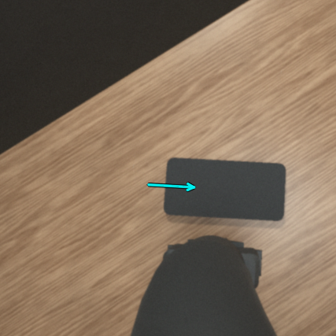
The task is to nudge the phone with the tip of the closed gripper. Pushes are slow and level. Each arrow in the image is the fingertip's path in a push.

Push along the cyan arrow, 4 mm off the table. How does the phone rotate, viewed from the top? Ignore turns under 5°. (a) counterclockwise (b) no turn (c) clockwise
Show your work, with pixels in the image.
The push goes from (148, 184) to (193, 187).
In the image, it goes mostly right.
The center of mass is at (225, 188).
The push's line passes through the center of mass.
Pushing right, through the center of mass, slides it with almost no turn.
Answer: b
